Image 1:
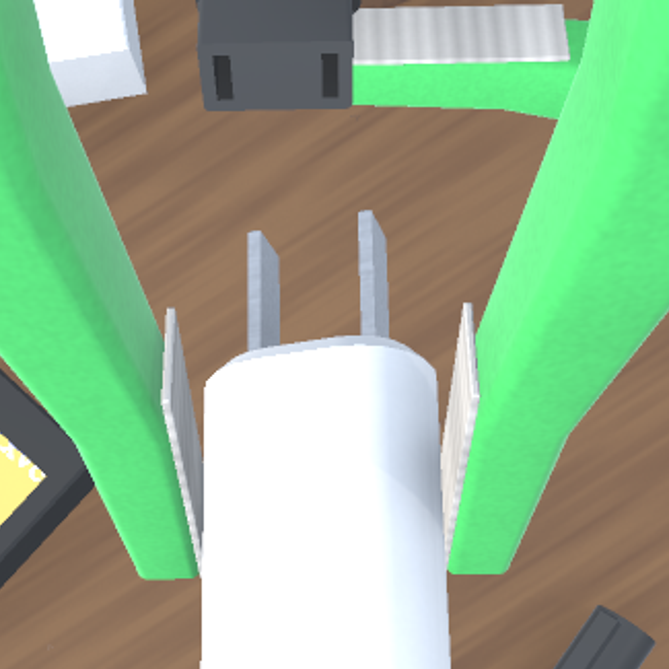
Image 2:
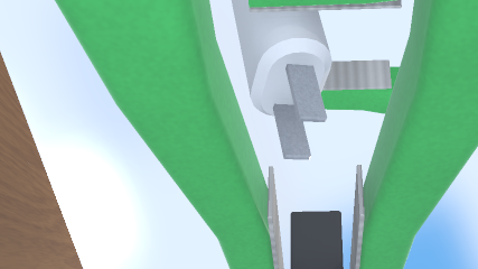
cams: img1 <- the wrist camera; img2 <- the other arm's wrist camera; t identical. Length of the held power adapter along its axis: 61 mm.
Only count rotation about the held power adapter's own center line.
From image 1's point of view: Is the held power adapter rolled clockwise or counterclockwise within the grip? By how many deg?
17° counterclockwise
